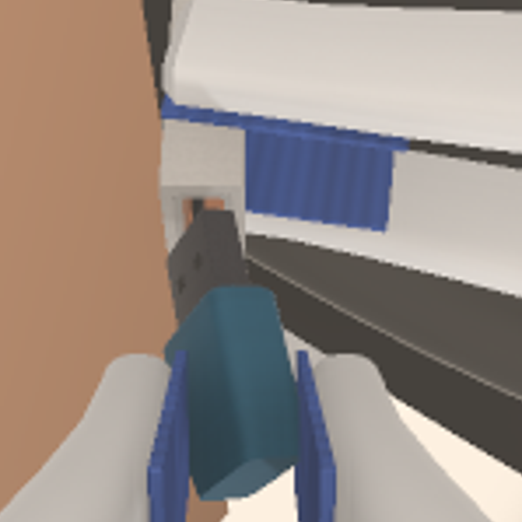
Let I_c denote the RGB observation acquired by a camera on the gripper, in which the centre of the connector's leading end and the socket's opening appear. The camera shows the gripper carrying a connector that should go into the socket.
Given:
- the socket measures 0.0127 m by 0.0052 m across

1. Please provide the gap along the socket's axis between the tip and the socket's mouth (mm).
3.4

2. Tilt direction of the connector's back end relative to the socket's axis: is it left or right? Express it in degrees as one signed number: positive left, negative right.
-11

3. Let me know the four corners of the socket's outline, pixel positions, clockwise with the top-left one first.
[181, 197], [223, 197], [225, 249], [186, 249]

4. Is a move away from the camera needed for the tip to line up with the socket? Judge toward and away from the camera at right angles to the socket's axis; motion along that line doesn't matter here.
yes

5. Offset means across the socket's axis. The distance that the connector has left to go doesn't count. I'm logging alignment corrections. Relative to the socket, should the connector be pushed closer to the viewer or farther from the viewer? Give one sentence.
It should be pushed farther from the viewer.

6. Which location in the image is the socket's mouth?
[204, 225]

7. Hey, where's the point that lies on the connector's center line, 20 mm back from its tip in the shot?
[228, 382]

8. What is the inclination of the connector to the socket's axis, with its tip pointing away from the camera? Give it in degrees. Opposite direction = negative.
1

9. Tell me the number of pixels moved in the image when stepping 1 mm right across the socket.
7.7

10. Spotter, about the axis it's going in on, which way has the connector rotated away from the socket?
Clockwise

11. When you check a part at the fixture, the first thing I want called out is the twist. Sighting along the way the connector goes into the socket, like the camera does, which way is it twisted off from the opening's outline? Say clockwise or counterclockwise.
clockwise

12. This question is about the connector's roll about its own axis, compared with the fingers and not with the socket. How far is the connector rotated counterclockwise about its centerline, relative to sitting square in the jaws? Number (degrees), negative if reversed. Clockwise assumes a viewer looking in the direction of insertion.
-26

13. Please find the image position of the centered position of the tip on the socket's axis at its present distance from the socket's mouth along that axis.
[203, 248]

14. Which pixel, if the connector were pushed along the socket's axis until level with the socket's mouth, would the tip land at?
[199, 211]

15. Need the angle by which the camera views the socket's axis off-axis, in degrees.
58

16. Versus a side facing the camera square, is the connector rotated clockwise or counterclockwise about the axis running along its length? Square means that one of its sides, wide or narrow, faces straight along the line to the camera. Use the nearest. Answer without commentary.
clockwise

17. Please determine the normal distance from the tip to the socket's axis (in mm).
3.3
